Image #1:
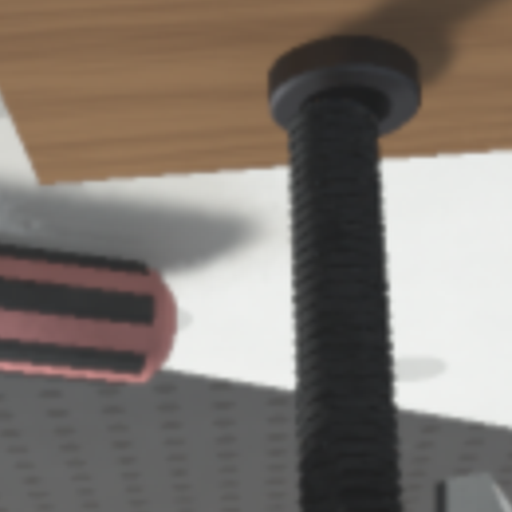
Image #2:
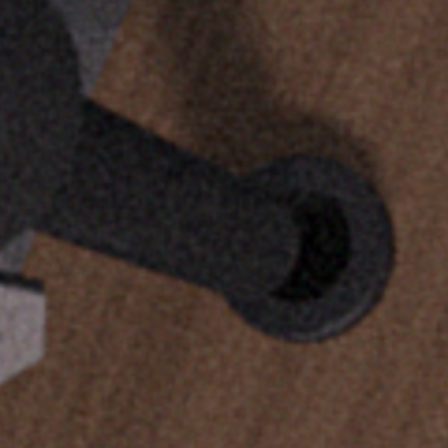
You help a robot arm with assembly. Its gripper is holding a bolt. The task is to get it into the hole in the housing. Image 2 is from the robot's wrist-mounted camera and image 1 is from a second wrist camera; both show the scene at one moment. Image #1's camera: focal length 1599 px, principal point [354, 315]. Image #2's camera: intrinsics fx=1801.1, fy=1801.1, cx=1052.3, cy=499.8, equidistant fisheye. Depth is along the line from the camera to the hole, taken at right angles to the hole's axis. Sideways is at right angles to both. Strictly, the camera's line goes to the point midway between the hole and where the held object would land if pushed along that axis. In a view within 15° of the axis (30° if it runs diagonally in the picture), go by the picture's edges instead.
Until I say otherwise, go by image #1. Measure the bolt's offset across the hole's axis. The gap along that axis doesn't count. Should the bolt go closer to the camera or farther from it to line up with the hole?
Farther
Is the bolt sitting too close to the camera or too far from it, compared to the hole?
Too close
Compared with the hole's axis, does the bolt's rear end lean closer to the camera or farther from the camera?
Closer
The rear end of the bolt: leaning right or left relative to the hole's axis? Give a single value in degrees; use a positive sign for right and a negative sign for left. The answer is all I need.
-1
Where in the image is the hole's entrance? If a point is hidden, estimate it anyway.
[345, 109]
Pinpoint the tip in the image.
[332, 124]
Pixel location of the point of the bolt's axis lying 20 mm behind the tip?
[342, 326]
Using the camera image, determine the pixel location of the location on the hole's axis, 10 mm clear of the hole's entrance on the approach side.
[353, 211]
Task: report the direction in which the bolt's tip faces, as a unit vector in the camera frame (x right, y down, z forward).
[-0.05, -0.86, 0.50]
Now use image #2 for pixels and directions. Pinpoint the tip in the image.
[249, 244]
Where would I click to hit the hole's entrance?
[297, 245]
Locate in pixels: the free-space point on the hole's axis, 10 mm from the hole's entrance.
[265, 226]
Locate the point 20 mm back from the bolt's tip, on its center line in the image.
[128, 193]
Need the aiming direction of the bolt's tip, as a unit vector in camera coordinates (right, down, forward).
[-0.06, 0.02, 1.00]
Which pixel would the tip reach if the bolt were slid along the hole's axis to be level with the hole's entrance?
[258, 249]
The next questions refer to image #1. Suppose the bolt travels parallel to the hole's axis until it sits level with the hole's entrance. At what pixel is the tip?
[330, 95]
